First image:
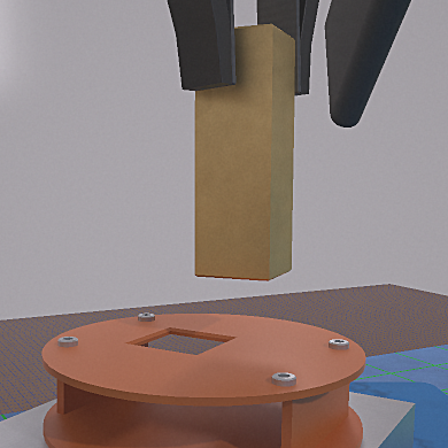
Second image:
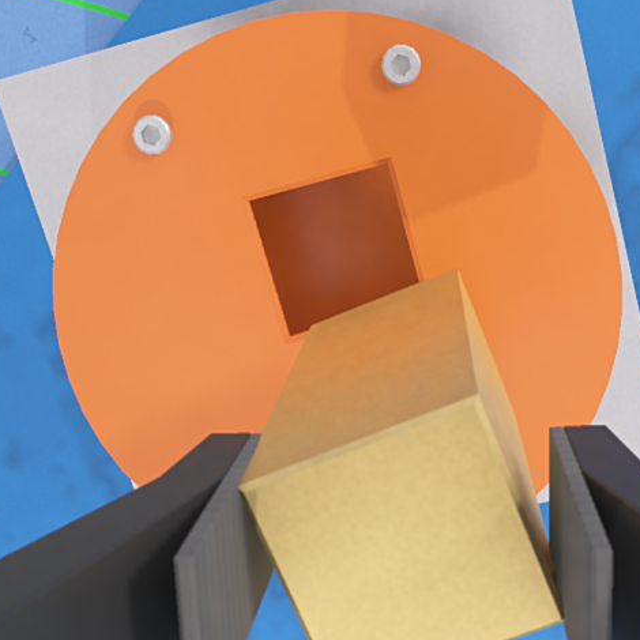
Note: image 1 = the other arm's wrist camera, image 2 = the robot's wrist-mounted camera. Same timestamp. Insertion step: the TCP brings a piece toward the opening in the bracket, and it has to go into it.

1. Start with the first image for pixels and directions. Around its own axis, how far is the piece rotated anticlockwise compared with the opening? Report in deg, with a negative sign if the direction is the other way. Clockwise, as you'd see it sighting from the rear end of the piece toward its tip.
7
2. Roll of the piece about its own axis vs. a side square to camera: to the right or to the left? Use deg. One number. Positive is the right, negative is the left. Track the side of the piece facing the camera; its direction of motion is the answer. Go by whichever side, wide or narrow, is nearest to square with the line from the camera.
-19
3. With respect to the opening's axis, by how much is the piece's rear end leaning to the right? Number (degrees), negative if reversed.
0
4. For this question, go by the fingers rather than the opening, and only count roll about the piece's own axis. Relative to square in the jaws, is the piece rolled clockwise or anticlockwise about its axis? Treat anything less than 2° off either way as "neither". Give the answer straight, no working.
anticlockwise
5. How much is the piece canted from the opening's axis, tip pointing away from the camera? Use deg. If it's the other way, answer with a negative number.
-1
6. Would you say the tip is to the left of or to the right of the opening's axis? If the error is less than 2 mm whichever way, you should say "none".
right
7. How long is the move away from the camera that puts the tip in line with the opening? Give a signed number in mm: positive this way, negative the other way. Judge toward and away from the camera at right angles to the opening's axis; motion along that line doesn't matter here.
0.4
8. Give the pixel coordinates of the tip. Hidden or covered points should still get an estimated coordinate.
(244, 274)
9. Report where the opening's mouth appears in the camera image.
(182, 340)
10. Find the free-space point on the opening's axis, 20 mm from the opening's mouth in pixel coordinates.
(182, 282)
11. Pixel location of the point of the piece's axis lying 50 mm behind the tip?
(245, 124)
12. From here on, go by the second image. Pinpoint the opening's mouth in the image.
(336, 252)
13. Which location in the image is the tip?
(413, 366)
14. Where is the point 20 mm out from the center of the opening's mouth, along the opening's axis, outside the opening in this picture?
(327, 271)
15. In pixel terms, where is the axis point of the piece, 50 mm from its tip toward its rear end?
(408, 463)
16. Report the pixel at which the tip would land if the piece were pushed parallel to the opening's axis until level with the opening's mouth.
(414, 335)
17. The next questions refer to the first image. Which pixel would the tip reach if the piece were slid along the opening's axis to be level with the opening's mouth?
(243, 341)
